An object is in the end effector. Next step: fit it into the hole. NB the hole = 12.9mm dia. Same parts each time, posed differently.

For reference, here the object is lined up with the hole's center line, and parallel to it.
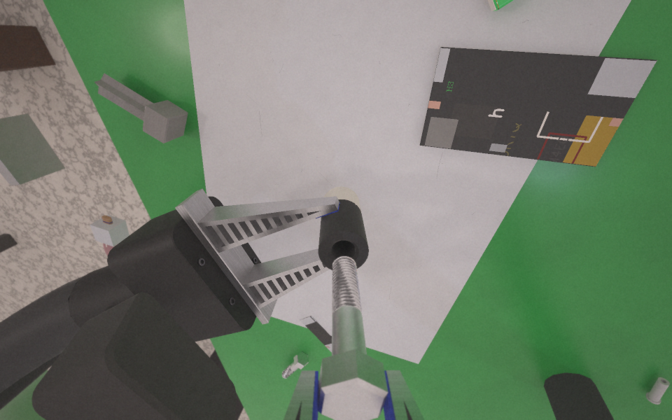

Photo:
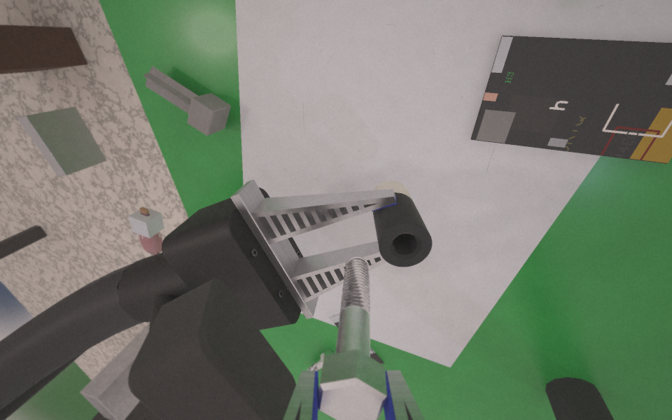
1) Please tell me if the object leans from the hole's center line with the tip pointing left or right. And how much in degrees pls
Right, 3°

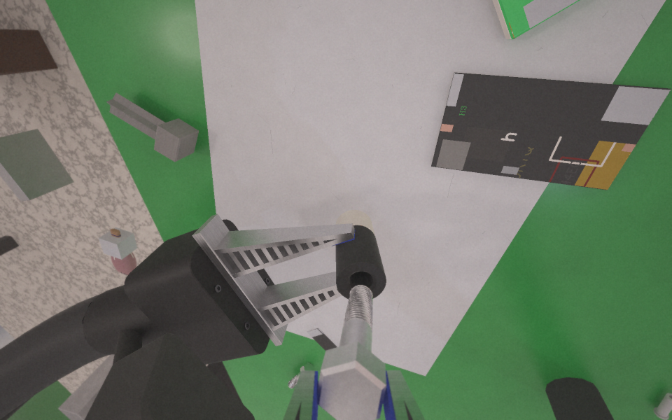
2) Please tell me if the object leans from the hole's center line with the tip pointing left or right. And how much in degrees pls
Right, 6°

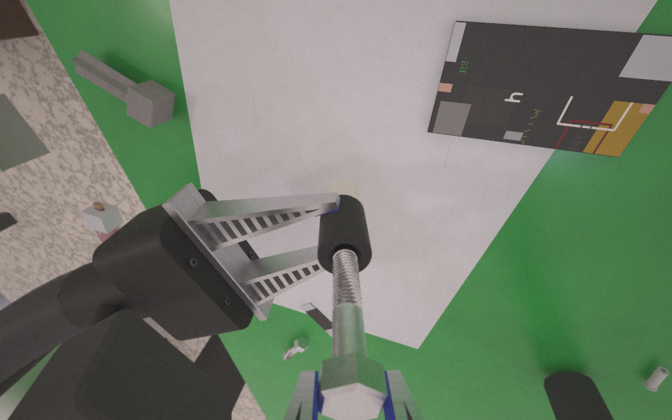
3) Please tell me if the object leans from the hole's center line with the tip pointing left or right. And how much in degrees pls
0°

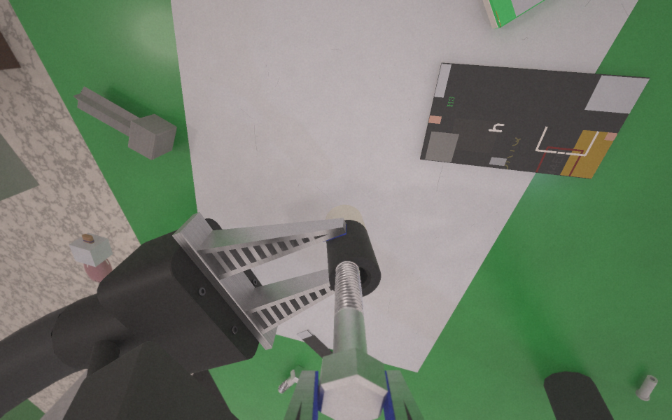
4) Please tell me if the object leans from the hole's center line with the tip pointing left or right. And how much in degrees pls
Right, 5°

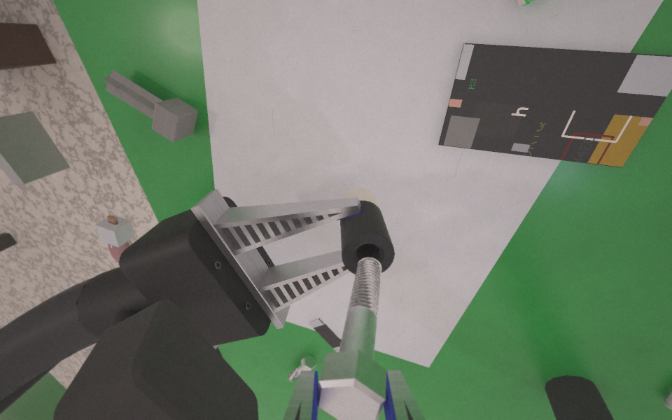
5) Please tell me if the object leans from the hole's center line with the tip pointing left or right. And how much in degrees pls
Right, 12°

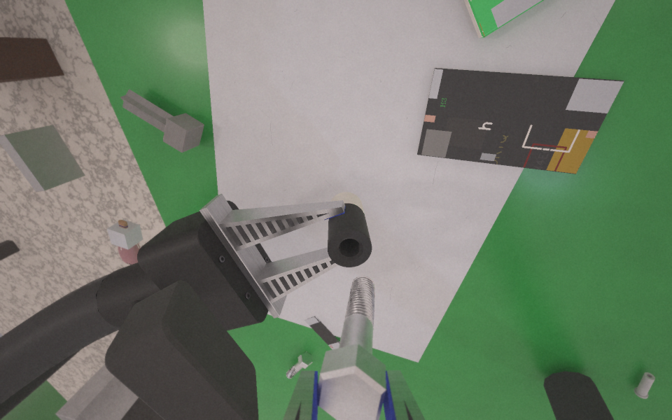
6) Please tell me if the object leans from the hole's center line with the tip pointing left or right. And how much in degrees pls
Right, 8°

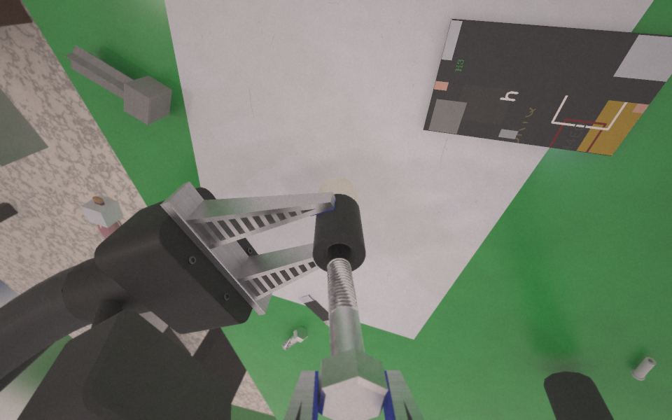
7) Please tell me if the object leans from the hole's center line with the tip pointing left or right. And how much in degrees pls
Left, 3°
